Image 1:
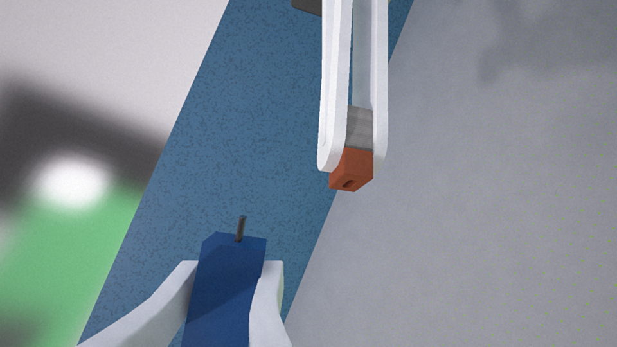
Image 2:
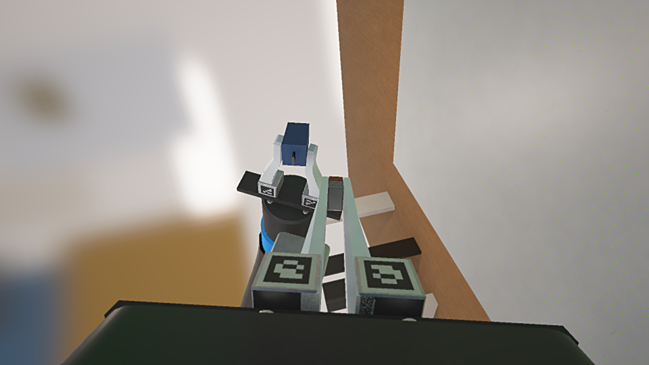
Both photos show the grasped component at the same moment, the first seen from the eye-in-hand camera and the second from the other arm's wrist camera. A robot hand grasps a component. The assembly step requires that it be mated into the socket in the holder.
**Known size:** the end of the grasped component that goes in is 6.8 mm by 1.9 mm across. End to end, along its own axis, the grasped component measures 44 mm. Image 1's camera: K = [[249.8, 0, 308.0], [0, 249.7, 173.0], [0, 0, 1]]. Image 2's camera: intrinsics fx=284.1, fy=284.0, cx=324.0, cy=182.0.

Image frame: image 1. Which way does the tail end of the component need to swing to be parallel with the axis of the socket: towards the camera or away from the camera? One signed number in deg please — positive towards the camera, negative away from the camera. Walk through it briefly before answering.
If it were straight, the component would be seen about 80° from end-on
It's seen about 97° from end-on
Its tail end leans 97 - 80 = 17° away from the camera, so its tip points towards the camera
Final answer: 17
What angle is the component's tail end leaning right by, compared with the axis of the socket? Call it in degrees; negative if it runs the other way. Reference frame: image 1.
-4
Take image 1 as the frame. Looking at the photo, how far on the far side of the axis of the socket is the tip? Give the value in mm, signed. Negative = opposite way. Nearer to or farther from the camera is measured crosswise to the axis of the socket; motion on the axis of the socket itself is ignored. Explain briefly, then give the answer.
Image 1: tip at (243, 216), socket at (349, 184)
Image 2: tip at (292, 161), socket at (335, 186)
Let g be the gap along the axis, d the offset away from image 1's camera, and s the offset to the right in image 1
s ≈ -31.5 mm
In image 1 it looks 11.2 mm out along the axis: 0.94 g + 0.32 d + 0.07 s = 11.2
In image 2 it looks 17.4 mm out along the axis: 0.34 g + 0.92 d - 0.17 s = 17.4
Solving: g = 11.2 mm, d = 8.9 mm
Final answer: 8.9
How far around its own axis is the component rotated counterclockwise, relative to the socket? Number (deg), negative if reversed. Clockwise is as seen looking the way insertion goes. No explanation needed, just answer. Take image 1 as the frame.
2
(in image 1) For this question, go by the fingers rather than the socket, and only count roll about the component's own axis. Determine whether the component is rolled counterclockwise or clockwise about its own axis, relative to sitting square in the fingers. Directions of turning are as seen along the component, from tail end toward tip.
clockwise
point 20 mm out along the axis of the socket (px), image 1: (347, 253)
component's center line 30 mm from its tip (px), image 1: (223, 314)
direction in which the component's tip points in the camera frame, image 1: [0.17, -0.98, 0.09]
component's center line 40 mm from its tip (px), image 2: (298, 134)
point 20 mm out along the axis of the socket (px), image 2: (335, 176)
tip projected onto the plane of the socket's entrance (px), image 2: (290, 165)
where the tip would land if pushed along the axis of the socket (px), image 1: (249, 182)
